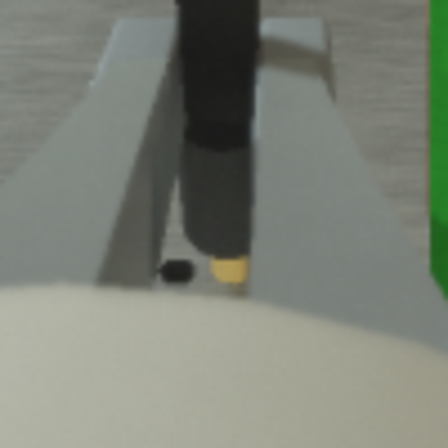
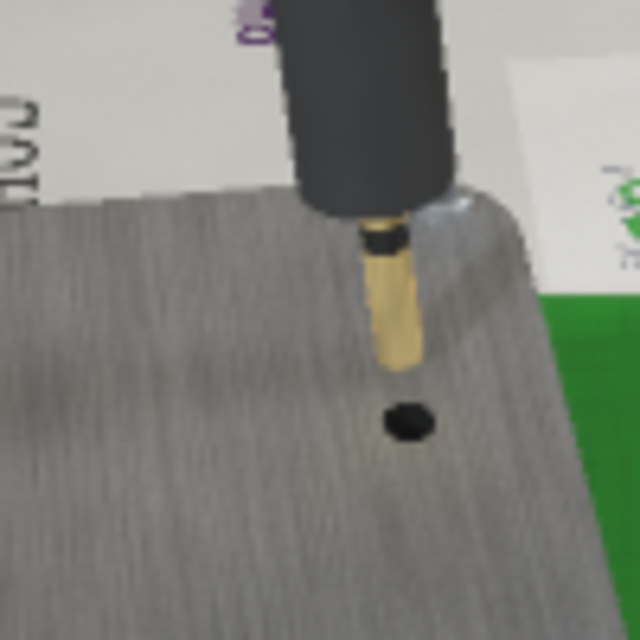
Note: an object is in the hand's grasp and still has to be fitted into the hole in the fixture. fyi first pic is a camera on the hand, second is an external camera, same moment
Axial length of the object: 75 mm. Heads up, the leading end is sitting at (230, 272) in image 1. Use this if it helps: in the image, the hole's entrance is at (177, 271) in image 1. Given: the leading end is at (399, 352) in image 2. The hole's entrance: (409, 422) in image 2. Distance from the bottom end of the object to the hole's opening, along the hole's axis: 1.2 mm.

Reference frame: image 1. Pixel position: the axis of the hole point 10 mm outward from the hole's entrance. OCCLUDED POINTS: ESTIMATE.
(173, 243)
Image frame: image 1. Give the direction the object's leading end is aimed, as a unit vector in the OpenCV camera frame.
[-0.02, 0.67, 0.74]
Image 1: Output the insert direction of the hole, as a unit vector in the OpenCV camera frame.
[-0.01, 0.60, 0.80]
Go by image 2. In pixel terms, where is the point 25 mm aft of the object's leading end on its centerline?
(359, 45)
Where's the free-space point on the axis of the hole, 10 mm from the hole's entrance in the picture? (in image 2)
(406, 301)
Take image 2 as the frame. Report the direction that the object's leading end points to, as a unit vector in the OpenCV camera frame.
[0.13, 0.77, 0.63]
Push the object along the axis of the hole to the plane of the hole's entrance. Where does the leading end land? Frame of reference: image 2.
(399, 366)
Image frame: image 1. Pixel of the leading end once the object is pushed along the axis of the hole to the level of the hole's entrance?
(231, 275)
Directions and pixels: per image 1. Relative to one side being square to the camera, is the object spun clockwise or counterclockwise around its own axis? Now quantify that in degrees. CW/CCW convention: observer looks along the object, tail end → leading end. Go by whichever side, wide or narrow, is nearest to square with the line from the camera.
Can't tell exactly from this view: somewhere between 26° clockwise and 5° counterclockwise. A closer look or another angle would help.
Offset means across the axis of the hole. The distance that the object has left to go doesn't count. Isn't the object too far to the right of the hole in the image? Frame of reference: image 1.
Yes
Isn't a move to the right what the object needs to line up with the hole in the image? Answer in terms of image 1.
No
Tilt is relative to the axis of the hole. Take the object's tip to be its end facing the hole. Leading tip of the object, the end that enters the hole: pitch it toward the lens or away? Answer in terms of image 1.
Away
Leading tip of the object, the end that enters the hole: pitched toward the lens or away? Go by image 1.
Toward the lens
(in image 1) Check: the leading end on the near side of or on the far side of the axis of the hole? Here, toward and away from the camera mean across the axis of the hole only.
near side
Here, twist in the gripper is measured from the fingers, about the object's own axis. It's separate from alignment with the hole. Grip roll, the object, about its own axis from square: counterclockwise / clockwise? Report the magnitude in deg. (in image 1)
Unclear from this view: probably between 10° clockwise and 20° counterclockwise. I'd look again from closer, or from another side.
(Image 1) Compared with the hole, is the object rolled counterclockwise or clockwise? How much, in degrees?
Hard to tell from this view: somewhere between 15° clockwise and 16° counterclockwise. I'd look again from closer, or from another side.
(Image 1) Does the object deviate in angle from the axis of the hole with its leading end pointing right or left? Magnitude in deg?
left, 1°
